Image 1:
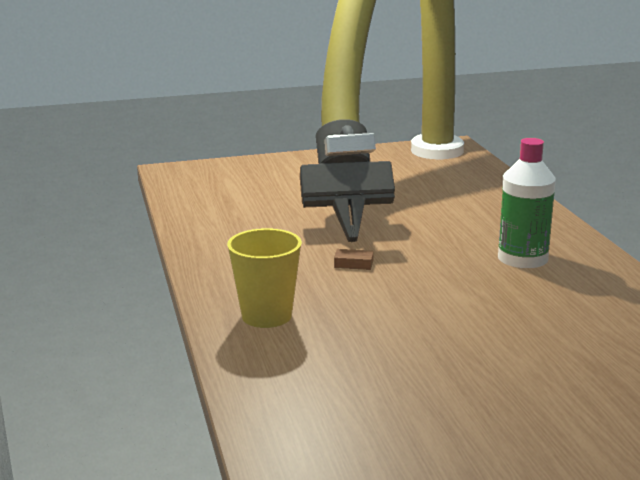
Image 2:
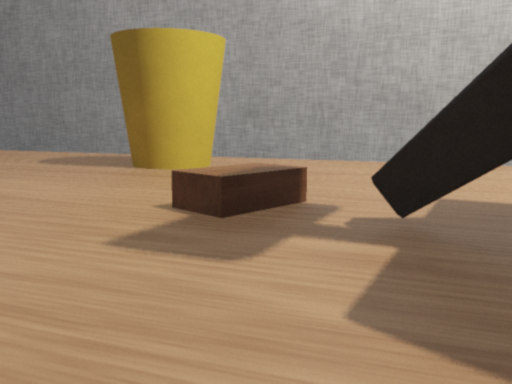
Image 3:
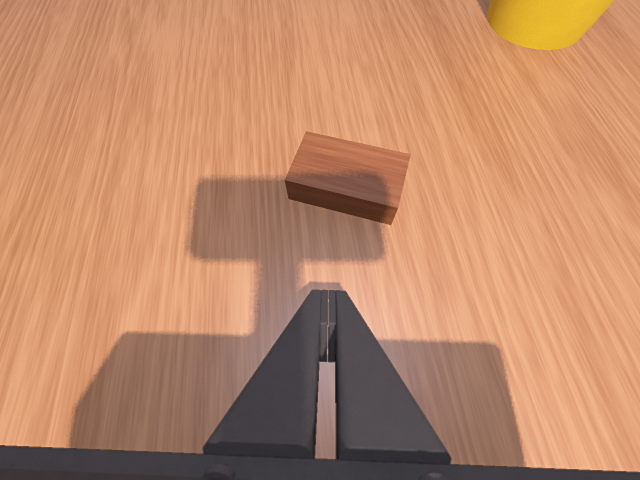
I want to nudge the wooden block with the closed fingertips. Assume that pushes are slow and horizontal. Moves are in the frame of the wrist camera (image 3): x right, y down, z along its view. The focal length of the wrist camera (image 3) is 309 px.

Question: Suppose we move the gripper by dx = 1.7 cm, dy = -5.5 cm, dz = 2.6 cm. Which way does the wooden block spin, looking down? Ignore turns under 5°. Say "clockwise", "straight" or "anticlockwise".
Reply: anticlockwise
